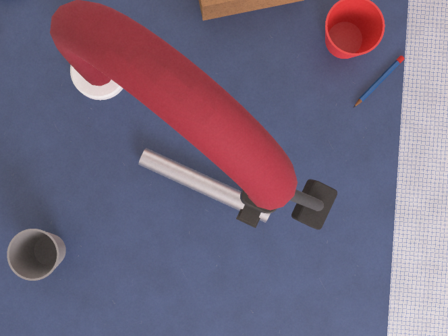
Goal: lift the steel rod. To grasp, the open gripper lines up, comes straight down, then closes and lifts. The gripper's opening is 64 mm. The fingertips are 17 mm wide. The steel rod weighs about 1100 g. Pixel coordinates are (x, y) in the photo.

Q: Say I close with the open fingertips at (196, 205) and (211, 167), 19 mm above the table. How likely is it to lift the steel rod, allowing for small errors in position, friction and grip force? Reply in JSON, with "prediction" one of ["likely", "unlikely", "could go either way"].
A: {"prediction": "could go either way"}
